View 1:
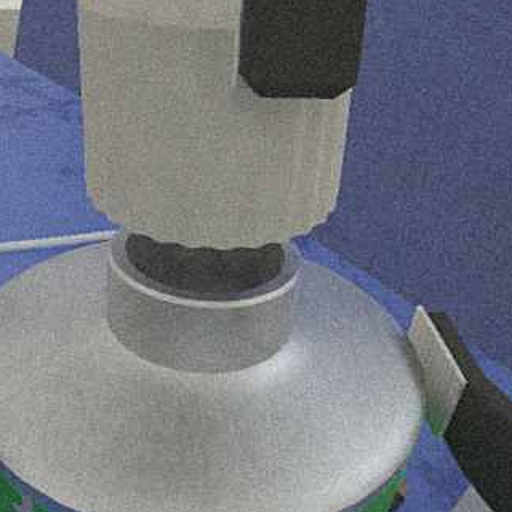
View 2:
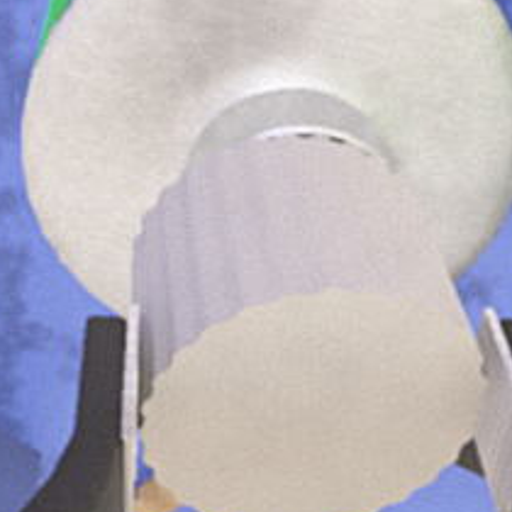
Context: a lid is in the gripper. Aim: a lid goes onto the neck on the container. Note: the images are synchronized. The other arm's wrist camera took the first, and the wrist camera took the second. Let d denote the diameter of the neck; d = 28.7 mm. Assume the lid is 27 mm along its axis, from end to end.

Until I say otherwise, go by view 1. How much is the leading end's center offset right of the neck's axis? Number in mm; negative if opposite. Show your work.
Leading end at [211, 181], neck at [205, 249]
Gap along the axis ≈ 9.3 mm
Pushed straight on, it lands at [207, 238]
Its miss has a component of 0.6 px right
Scale that way ≈ 6.77 px/mm
Offset = 0.6 / 6.77 = 0.1 mm
So: 0.1
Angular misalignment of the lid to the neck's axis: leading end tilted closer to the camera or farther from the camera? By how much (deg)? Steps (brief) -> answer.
Leading end at [211, 181]
20 mm back along its center line: [217, 46]
If it were straight, that would be at [221, 44]
The difference has a component of 2.0 px closer to the camera
At about 1.53 px/mm, that's 2.0 / 1.53 = 1.3 mm
Its tail end leans asin(1.3 / 20) = 4° that way, so its leading end points farther from the camera
So: 4° farther
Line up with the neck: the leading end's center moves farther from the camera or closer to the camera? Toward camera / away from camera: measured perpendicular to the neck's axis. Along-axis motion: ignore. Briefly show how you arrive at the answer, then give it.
View 1: leading end at [211, 181], neck at [205, 249]
View 2: leading end at [279, 261], neck at [296, 226]
Let g be the gap along the axis, d the offset away from view 1's camera, and s the offset to the right in view 1
s ≈ 0.1 mm
In view 1 it looks 9.7 mm out along the axis: 0.88 g + 0.48 d = 9.7
In view 2 it looks -2.8 mm across the axis (right is positive): -0.85 d + 0.53 s = -2.8
Solving: g = 9.2 mm, d = 3.4 mm
So: Closer
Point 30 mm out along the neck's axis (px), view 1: [220, 44]
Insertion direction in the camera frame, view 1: [0.00, 0.89, 0.46]
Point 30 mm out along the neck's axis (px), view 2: [326, 383]
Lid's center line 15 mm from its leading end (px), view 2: [299, 345]
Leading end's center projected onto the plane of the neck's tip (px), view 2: [272, 219]
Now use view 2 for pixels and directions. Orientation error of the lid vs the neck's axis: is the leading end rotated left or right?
Left
